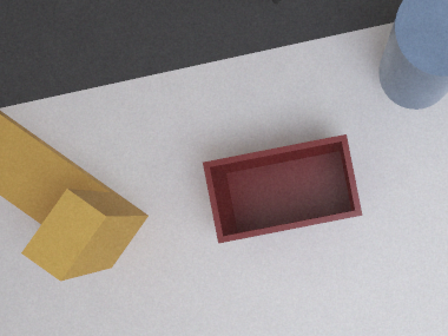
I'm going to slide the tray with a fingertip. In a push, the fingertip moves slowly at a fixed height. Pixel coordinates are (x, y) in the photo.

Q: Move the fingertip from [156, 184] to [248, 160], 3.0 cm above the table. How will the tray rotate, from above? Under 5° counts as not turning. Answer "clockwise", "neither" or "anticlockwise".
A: clockwise
